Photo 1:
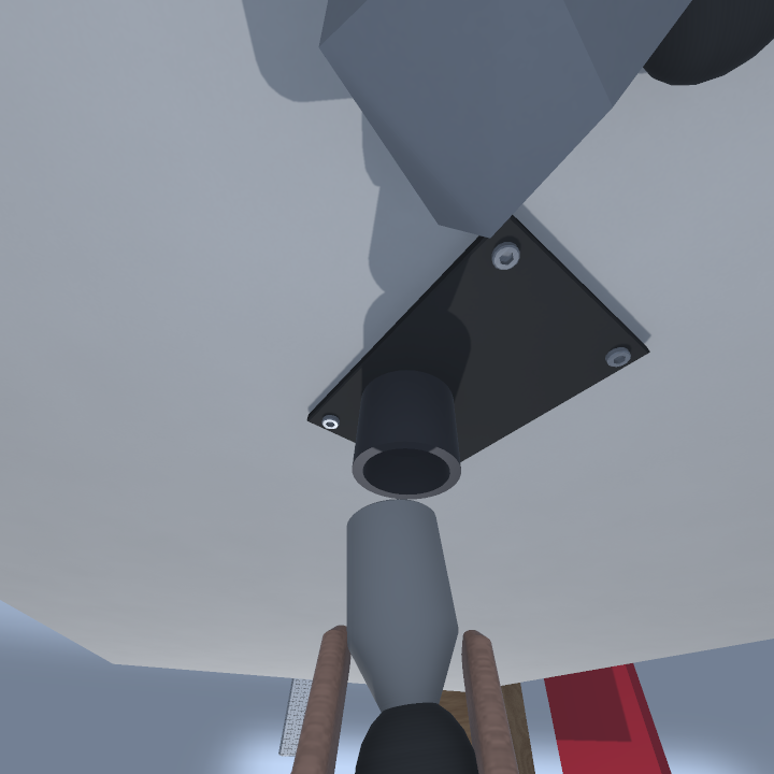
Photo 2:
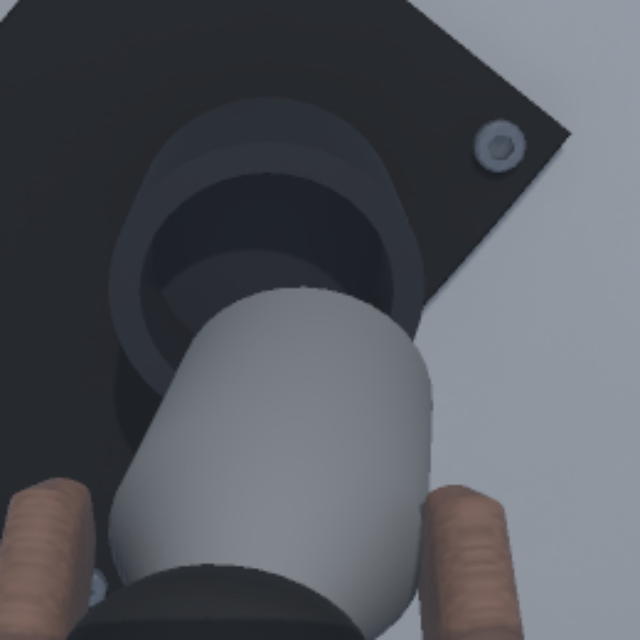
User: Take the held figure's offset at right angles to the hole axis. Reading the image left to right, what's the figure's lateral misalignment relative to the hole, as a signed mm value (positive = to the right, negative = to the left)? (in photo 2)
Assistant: +2.7 mm
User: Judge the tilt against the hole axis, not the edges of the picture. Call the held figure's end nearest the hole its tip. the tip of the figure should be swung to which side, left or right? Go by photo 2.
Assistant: left
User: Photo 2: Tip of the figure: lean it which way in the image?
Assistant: Left
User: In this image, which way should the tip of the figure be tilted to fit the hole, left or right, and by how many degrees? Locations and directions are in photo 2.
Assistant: Left, 8 degrees
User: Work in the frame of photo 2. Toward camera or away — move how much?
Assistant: 3.8 mm toward the camera.
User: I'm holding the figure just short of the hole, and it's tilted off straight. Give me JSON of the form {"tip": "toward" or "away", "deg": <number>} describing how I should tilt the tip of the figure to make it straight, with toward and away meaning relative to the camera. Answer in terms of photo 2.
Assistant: {"tip": "away", "deg": 4}
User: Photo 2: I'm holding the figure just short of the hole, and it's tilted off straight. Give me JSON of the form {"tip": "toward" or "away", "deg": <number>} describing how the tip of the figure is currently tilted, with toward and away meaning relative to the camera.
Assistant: {"tip": "toward", "deg": 4}
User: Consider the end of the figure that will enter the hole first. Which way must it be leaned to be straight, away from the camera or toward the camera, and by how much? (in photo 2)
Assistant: Away from the camera, 4°
